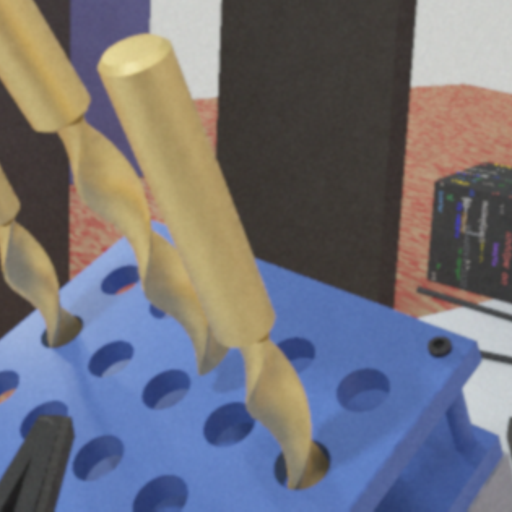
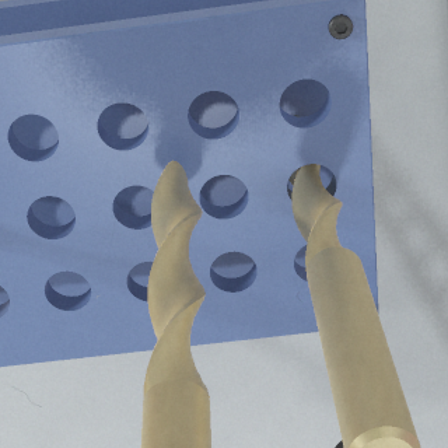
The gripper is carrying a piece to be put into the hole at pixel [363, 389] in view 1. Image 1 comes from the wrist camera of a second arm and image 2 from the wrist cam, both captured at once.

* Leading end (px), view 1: (215, 356)
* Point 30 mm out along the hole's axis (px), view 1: (326, 280)
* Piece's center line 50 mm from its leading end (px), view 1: (108, 186)
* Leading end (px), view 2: (176, 181)
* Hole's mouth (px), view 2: (305, 103)
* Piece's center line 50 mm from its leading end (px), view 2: (176, 331)
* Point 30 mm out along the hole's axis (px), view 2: (323, 160)
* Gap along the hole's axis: 6.9 mm
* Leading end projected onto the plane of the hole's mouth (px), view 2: (177, 168)
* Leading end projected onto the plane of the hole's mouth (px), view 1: (224, 378)
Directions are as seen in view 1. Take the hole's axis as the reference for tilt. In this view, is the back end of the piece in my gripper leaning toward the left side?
Yes
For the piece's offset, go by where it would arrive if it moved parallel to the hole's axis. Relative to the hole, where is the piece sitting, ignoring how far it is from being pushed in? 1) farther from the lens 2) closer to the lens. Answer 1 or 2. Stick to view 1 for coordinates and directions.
1
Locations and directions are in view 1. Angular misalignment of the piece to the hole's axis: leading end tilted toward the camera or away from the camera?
Away
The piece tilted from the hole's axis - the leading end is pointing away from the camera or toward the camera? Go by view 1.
Away
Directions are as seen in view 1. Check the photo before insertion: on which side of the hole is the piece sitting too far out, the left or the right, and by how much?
The left, 25.9 mm
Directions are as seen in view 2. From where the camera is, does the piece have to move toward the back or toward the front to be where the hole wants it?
front
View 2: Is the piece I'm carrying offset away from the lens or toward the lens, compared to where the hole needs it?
It's offset away from the lens.
